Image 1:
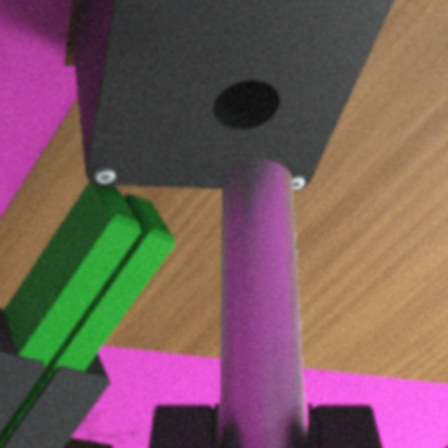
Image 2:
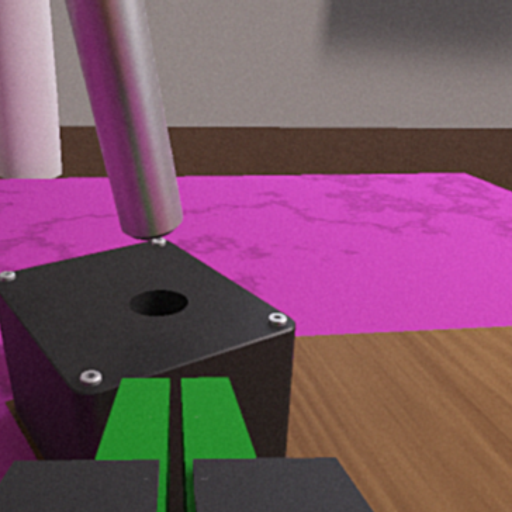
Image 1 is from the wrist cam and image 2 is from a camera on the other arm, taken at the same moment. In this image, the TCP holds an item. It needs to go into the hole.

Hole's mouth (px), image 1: [246, 105]
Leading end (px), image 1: [257, 177]
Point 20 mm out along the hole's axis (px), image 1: [260, 160]
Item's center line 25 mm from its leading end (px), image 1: [258, 255]
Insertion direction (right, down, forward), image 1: [-0.17, -0.80, 0.58]
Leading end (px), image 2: [153, 228]
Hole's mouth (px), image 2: [158, 302]
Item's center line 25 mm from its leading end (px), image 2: [134, 143]
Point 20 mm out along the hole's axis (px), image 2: [155, 241]
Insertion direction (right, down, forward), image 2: [0.02, 0.87, 0.50]
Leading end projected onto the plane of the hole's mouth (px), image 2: [157, 305]
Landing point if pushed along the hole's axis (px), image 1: [240, 109]

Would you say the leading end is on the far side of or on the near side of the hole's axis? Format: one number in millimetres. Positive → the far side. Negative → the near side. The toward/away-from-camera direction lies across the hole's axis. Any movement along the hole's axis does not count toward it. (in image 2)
-2

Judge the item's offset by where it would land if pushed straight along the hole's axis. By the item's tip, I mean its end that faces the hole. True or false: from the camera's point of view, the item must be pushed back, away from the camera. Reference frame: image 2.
True

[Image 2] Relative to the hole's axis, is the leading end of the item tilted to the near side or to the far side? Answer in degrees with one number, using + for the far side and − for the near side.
5

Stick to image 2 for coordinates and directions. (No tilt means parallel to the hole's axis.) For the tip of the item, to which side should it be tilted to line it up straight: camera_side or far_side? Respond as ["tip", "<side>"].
["tip", "camera_side"]

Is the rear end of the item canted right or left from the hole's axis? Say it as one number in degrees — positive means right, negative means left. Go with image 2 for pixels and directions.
-9

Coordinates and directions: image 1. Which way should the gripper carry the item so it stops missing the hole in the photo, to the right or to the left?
It should carry it to the right.

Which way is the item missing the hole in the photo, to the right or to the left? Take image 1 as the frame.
It's missing it to the left.
